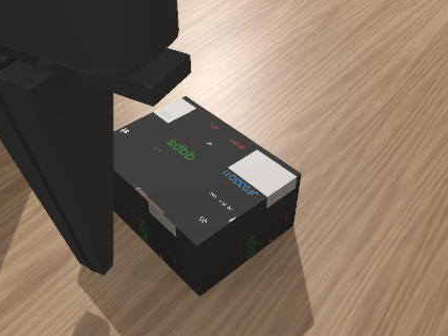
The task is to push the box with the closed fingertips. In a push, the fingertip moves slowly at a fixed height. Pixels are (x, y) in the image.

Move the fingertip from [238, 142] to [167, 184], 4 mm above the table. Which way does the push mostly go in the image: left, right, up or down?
left

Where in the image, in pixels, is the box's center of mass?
[192, 185]

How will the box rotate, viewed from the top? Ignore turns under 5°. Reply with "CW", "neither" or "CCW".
CCW
